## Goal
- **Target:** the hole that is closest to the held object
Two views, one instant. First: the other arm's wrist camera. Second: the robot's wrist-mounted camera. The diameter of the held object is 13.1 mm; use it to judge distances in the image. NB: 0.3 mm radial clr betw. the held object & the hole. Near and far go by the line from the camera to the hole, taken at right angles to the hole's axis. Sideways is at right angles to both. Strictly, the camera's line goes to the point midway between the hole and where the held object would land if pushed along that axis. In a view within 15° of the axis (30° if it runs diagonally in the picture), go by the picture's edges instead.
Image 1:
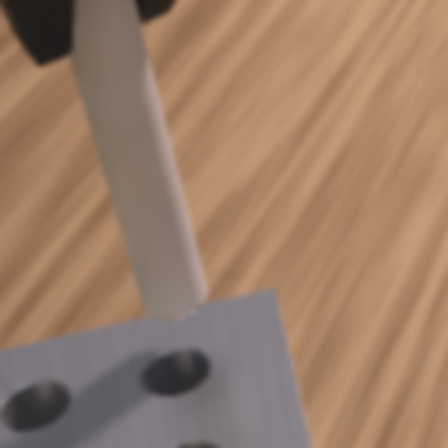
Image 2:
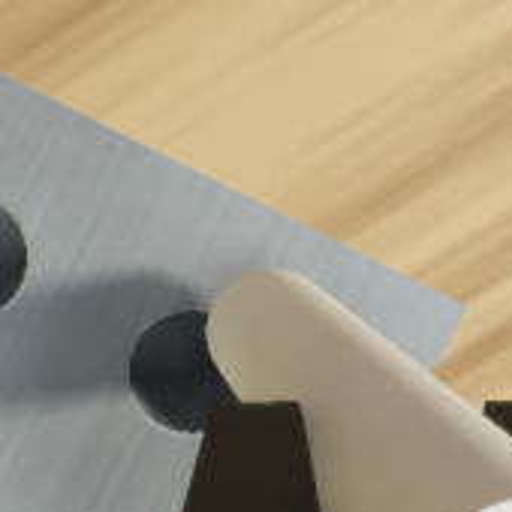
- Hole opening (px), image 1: (175, 371)
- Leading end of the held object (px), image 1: (175, 300)
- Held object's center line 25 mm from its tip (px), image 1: (149, 205)
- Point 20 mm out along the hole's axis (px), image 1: (151, 299)
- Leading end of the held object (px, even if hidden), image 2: (269, 329)
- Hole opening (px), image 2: (191, 372)
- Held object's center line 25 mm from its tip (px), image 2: (306, 369)
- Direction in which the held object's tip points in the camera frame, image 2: [0.09, -0.18, 0.98]
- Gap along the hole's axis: 12 mm
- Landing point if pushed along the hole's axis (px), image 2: (256, 318)
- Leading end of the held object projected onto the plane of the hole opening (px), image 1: (188, 341)
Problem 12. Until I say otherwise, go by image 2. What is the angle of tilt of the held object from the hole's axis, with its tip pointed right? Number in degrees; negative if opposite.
-1
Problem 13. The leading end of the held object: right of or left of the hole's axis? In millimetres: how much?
Right, 7 mm
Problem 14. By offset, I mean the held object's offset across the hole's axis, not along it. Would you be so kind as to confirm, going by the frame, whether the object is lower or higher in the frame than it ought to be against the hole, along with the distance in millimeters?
Higher, 6 mm
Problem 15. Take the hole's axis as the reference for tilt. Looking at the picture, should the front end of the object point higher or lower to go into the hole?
lower
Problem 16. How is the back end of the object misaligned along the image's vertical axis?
Tilted down
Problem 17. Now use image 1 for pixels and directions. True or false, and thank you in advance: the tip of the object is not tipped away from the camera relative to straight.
False
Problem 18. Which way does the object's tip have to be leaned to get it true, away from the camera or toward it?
Toward
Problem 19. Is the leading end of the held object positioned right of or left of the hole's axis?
Right
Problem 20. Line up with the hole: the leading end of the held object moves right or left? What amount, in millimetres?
Left, 4 mm
